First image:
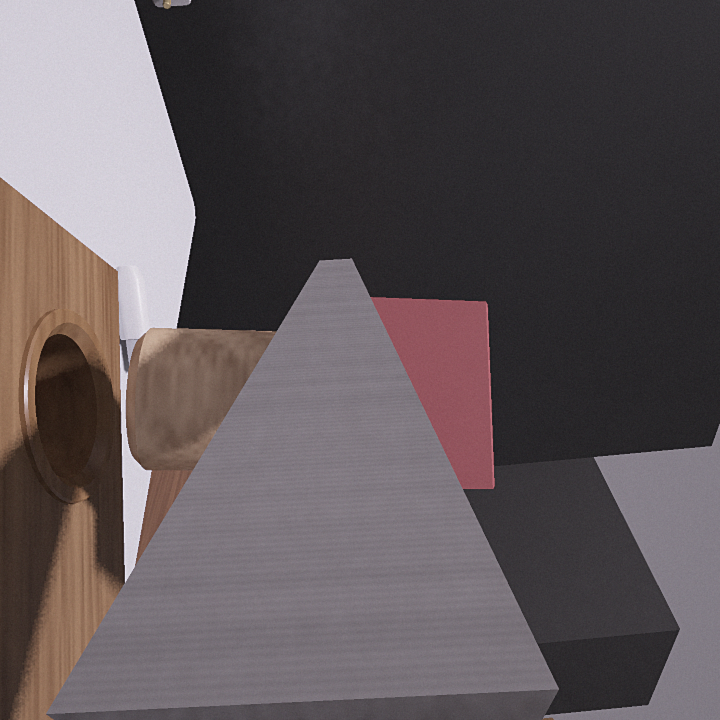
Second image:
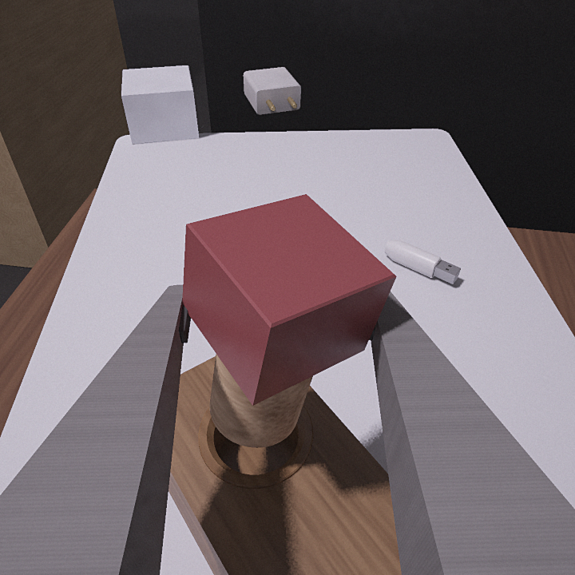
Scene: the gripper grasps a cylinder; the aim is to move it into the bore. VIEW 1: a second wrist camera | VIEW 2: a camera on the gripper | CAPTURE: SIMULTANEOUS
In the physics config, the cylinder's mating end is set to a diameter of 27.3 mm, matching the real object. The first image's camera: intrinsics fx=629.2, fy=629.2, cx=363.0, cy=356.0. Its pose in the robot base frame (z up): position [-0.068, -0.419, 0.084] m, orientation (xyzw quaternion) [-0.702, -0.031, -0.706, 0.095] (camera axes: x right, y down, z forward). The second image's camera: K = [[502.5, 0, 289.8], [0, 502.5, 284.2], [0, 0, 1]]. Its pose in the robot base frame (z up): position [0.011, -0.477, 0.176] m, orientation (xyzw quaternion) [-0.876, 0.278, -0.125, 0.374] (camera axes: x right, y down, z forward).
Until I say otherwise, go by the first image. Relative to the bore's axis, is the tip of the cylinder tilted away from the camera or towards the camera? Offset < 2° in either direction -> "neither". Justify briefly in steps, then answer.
If it were straight, the cylinder would be seen about 71° from end-on
It's seen about 78° from end-on
Its tail end leans 78 - 71 = 7° away from the camera, so its tip points towards the camera
Answer: towards
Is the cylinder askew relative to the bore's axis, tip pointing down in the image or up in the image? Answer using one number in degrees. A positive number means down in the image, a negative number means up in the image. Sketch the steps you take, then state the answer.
Tip at (139, 398)
50 mm back along its center line: (395, 402)
If it were straight, that would be at (398, 374)
The difference has a component of 27.5 px down in the image
At about 5.05 px/mm, that's 27.5 / 5.05 = 5.4 mm
Its tail end leans asin(5.4 / 50) = 6° that way, so its tip points up in the image
Answer: -6
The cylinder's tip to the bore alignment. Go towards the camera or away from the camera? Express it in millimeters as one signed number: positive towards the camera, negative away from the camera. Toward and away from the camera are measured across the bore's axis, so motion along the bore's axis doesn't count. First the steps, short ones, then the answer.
The first image: tip at (139, 398), bore at (77, 404)
The second image: tip at (253, 410), bore at (256, 430)
Let g be the gap along the axis, d the offset away from the first image's camera, and s the offset downward in the first image
s ≈ -0.1 mm
In the first image it looks 11.0 mm out along the axis: 0.91 g + 0.41 d = 11.0
In the second image it looks -0.2 mm across the axis (right is positive): 0.8 d + 0.61 s = -0.2
Solving: g = 12.2 mm, d = -0.2 mm
Answer: -0.2
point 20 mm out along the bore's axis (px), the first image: (181, 395)
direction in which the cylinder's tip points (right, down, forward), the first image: [-0.99, -0.02, -0.14]
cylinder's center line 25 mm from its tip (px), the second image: (265, 359)
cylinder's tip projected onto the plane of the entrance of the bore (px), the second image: (255, 430)
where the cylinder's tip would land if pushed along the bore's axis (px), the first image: (77, 403)
